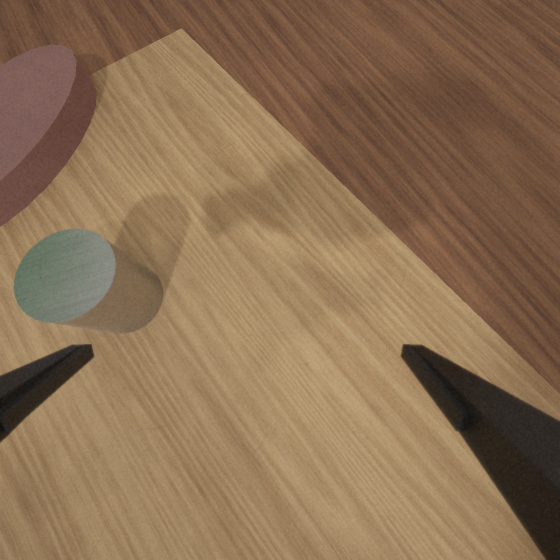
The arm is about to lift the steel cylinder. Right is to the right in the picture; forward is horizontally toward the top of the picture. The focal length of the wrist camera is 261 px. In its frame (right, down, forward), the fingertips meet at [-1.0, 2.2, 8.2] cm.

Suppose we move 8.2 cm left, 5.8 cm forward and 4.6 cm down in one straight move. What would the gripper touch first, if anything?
The steel cylinder

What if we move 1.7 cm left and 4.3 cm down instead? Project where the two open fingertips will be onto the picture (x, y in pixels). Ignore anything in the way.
[118, 352] and [323, 352]

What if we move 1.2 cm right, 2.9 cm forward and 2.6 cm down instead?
[173, 284] and [392, 284]

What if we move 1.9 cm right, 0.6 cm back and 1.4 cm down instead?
[170, 367] and [439, 367]

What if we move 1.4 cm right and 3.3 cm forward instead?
[152, 253] and [427, 253]
